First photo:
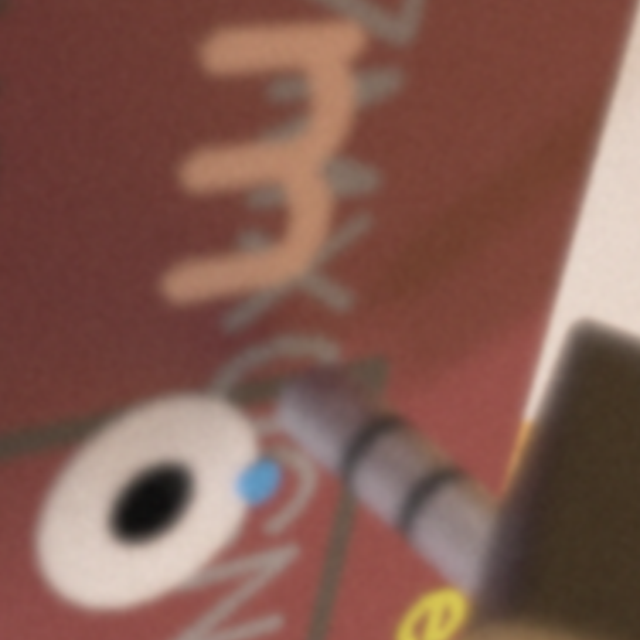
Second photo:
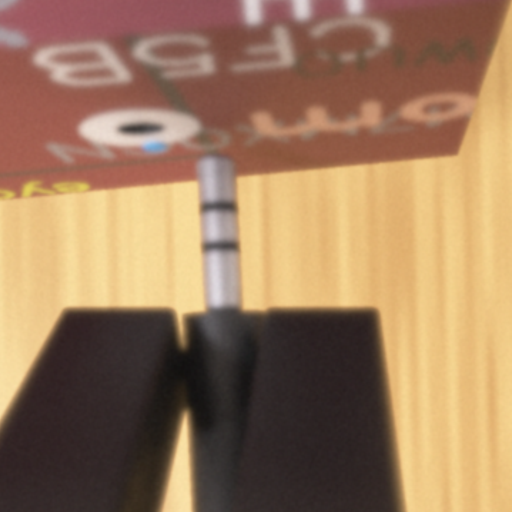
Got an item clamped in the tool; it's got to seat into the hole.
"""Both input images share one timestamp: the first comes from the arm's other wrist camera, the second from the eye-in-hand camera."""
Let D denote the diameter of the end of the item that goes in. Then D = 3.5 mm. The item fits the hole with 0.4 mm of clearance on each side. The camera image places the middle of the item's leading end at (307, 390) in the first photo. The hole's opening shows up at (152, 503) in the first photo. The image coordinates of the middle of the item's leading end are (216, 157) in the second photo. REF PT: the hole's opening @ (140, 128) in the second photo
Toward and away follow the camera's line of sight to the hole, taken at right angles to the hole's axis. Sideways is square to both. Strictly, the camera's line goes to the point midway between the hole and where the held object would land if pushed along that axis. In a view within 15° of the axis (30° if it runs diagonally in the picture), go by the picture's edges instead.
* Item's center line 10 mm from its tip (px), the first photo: (470, 536)
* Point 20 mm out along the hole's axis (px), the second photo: (163, 364)
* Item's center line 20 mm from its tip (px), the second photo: (227, 379)
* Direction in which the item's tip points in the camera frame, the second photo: [-0.05, -1.00, 0.00]
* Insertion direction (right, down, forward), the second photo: [-0.10, -1.00, 0.01]
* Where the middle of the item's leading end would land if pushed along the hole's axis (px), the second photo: (214, 138)
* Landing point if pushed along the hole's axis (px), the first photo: (280, 368)

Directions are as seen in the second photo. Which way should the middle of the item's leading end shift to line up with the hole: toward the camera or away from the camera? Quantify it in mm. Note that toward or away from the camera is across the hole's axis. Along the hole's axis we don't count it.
4.1 mm toward

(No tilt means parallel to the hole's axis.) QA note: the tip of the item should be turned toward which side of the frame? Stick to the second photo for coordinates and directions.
Left

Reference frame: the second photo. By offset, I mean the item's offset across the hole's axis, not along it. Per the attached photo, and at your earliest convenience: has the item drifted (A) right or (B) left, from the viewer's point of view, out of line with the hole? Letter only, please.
A

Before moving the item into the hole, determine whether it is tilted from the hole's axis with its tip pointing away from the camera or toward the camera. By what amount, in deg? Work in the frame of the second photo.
1° toward

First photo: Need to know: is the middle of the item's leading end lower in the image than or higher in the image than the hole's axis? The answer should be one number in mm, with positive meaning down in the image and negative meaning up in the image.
-7.4

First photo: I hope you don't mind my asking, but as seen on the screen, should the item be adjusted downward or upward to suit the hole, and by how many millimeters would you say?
Downward, 7.4 mm
